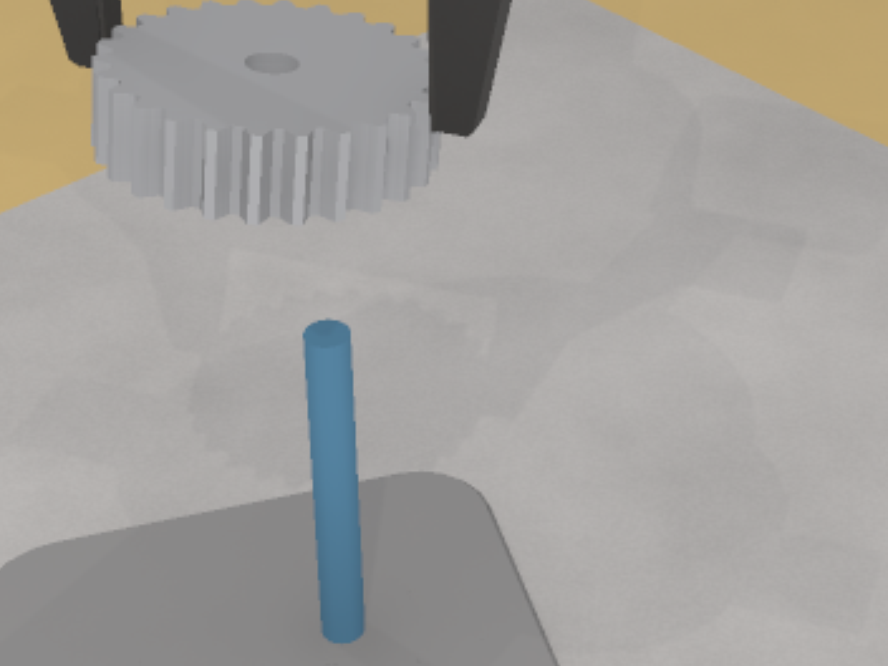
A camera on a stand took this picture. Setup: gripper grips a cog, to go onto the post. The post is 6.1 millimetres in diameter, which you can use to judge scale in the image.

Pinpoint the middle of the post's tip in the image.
x=326, y=333
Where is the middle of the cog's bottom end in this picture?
x=267, y=147
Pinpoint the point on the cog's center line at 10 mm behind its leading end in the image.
x=271, y=73
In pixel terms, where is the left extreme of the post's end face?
x=303, y=335
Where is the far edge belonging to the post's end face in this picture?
x=325, y=319
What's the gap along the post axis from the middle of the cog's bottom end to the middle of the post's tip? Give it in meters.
0.0269 m
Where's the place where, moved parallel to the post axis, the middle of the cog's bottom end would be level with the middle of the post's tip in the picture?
x=280, y=323
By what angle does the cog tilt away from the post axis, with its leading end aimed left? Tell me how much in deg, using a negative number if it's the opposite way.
6
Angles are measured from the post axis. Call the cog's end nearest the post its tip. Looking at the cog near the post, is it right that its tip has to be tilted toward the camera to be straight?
No
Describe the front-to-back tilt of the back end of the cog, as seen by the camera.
Leaning away from the camera
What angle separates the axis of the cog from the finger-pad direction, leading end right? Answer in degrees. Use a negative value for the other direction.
-3
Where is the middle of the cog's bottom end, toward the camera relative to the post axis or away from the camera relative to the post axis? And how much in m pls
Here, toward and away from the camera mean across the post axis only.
Away, 0.0031 m
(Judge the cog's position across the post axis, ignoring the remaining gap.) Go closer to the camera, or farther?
Closer.
